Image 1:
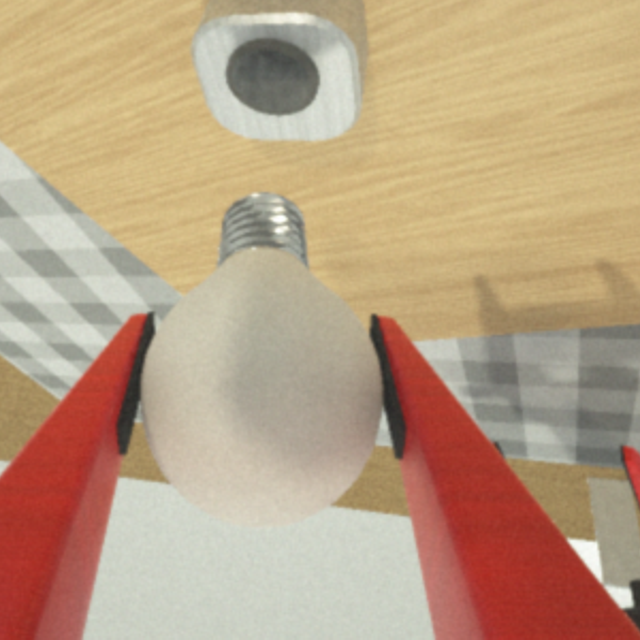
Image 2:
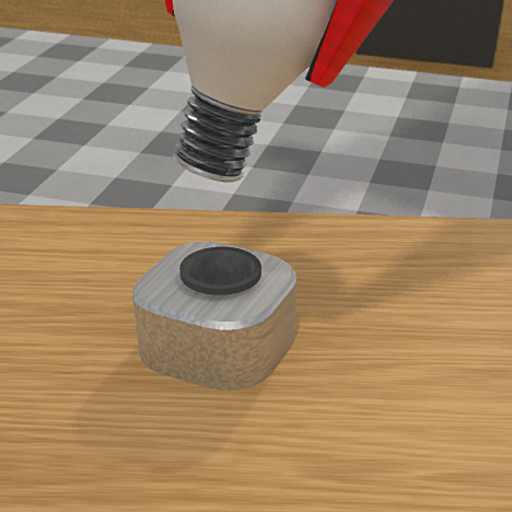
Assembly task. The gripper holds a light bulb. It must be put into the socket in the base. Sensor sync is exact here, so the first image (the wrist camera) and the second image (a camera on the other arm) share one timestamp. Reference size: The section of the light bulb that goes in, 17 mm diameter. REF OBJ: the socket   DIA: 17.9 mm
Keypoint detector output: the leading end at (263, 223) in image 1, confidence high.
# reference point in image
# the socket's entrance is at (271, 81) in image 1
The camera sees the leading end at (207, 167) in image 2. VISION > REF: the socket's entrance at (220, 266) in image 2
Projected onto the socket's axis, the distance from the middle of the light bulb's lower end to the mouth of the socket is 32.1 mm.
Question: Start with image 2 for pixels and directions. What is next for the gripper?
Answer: Swing the light bulb's back end 18° left and 6° closer to the camera, pivoting on its leading end. Move the light bulb 2.1 mm right and 9.8 mm farther from the camera. Then push it straight in.

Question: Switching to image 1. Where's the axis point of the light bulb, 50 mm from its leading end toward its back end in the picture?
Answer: (260, 467)

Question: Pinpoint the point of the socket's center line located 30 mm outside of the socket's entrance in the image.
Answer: (242, 184)

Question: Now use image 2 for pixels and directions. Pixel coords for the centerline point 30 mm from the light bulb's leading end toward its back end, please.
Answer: (246, 34)

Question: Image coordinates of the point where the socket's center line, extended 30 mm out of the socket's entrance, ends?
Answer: (216, 158)

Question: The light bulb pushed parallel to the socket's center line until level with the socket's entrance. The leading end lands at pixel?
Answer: (213, 287)

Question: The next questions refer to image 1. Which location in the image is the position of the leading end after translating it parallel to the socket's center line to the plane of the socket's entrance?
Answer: (289, 112)

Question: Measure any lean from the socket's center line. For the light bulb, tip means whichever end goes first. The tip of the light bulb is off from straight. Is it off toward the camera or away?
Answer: away

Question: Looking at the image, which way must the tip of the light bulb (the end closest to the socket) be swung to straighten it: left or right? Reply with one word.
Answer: right
